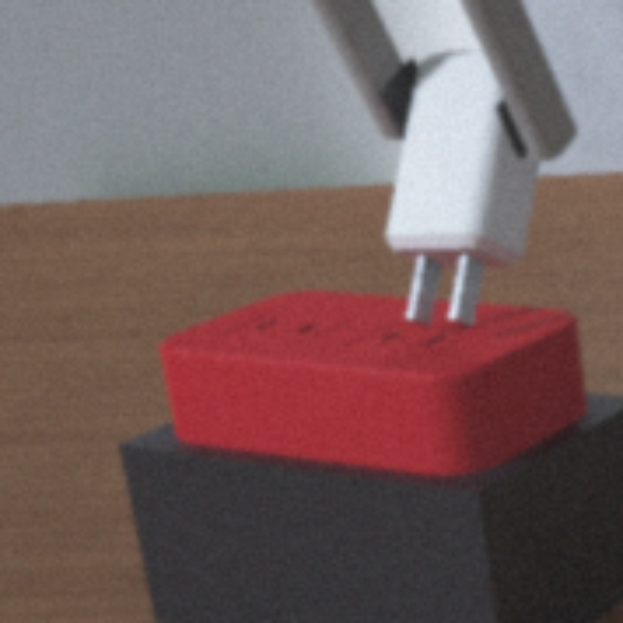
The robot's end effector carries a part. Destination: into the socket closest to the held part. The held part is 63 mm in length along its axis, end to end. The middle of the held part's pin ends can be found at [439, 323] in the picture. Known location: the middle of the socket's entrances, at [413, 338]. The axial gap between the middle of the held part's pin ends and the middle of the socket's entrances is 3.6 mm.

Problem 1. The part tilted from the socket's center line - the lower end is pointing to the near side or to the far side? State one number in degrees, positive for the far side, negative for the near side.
-28

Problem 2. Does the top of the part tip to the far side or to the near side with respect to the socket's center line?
far side

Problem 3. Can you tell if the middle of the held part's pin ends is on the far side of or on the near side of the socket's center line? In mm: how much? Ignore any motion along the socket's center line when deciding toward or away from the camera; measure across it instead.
Can't tell exactly from this view: probably between 12.0 mm to the near side and 1.0 mm to the far side. I'd look again from closer, or from another side.

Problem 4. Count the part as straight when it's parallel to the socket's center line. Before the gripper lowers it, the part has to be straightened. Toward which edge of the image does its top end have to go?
Left

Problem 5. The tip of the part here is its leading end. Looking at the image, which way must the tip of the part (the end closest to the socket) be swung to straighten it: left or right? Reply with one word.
right

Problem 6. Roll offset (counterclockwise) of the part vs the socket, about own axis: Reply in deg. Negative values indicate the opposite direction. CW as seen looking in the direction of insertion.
-4

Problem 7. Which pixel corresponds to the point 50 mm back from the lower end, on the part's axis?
[479, 115]

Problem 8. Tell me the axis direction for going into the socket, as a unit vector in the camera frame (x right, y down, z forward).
[0.07, 0.93, 0.35]

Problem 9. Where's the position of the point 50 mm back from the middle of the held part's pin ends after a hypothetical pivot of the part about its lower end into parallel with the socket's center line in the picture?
[408, 102]

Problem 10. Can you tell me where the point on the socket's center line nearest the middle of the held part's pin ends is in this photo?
[411, 323]
